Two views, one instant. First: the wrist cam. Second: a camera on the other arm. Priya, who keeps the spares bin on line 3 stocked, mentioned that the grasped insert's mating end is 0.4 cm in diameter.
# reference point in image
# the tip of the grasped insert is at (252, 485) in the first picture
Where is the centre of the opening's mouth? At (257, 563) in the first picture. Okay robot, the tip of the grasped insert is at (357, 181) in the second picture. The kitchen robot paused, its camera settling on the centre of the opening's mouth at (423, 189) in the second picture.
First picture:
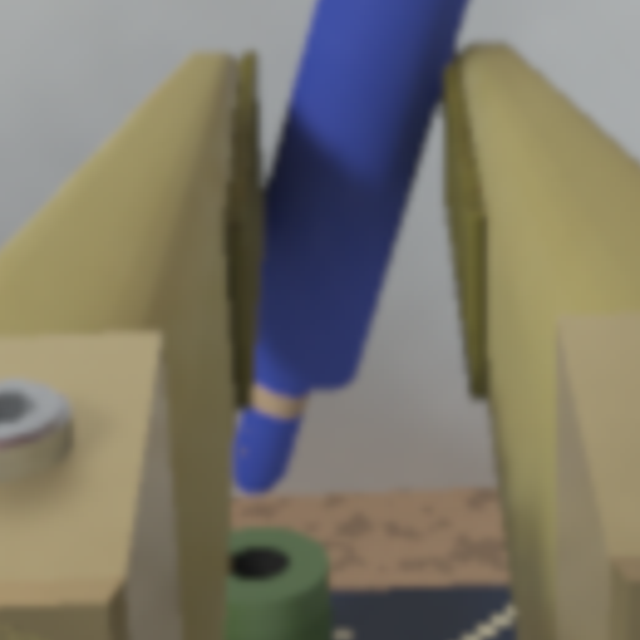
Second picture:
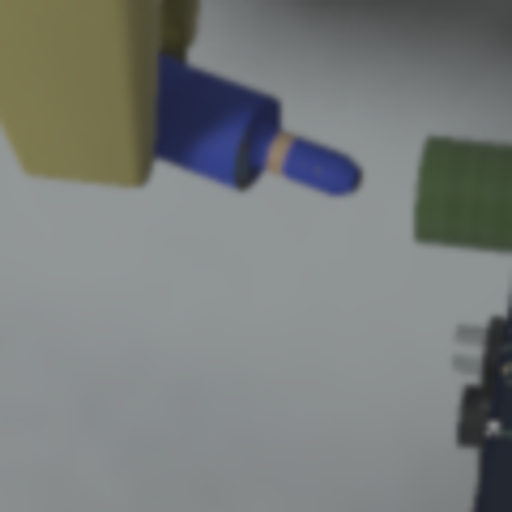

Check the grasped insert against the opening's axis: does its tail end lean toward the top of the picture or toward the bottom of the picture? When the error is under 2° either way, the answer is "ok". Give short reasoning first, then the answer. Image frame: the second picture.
Tip at (357, 181)
20 mm back along its center line: (166, 109)
If it were straight, that would be at (143, 158)
The difference has a component of 51.4 px toward the top of the picture
At about 10.84 px/mm, that's 51.4 / 10.84 = 4.7 mm
Its tail end leans asin(4.7 / 20) = 14° that way, so its tip points toward the bottom of the picture
Answer: Up
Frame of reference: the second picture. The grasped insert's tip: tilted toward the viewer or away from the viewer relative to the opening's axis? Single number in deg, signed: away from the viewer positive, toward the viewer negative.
-10
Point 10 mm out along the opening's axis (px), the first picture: (250, 434)
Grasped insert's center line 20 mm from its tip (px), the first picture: (327, 225)
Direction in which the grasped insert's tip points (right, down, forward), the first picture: [-0.26, 0.90, 0.34]
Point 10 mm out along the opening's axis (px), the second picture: (314, 177)
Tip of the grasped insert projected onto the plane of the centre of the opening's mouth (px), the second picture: (423, 189)
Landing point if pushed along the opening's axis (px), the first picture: (256, 563)
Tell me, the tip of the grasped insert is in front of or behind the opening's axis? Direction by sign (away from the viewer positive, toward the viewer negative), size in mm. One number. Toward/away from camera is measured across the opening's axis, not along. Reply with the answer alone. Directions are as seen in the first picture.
0.0
